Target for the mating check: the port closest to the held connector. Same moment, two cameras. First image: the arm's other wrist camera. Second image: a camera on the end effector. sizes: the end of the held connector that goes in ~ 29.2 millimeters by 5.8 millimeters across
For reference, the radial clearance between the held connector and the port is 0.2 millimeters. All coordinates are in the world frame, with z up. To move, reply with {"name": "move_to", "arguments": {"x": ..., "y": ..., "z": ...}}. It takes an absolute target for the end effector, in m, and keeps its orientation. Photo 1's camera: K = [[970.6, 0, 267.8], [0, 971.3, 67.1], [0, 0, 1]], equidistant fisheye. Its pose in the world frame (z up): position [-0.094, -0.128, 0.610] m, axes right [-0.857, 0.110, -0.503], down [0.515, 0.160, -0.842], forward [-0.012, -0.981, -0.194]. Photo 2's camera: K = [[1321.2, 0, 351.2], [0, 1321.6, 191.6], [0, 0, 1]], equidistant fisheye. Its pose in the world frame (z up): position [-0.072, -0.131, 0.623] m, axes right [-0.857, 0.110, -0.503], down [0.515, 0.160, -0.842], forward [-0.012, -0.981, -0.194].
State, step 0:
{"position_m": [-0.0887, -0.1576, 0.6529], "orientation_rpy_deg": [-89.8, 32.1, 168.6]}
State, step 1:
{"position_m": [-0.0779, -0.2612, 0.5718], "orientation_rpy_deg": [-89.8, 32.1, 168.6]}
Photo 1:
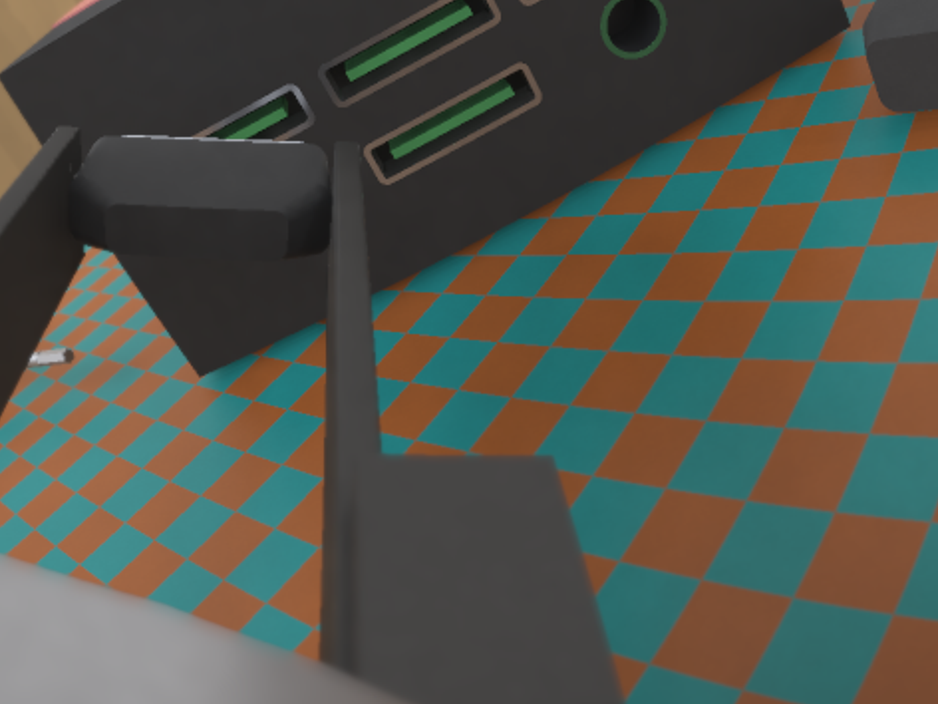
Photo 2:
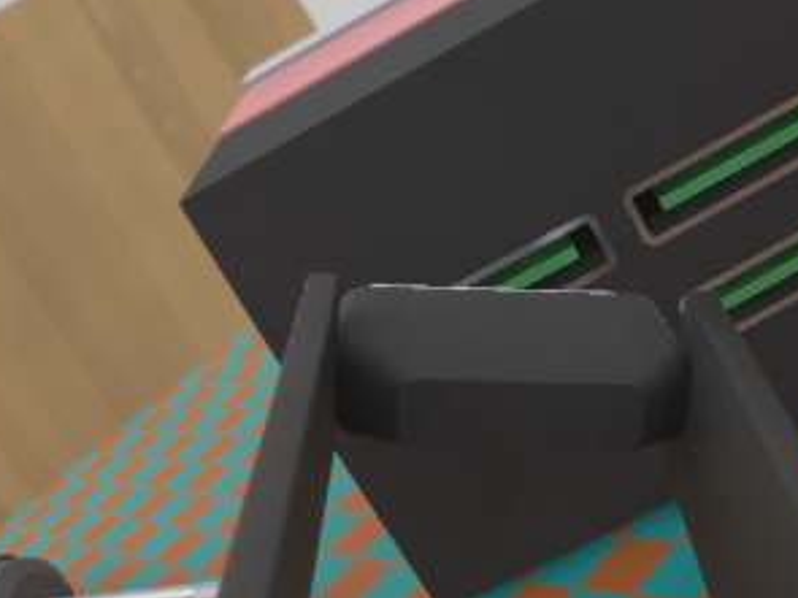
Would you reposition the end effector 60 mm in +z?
{"name": "move_to", "arguments": {"x": -0.0779, "y": -0.2612, "z": 0.6318}}
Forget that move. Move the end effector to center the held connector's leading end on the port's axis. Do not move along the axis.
{"name": "move_to", "arguments": {"x": -0.0779, "y": -0.2612, "z": 0.5694}}
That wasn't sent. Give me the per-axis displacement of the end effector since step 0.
[0.0108, -0.1036, -0.0811]
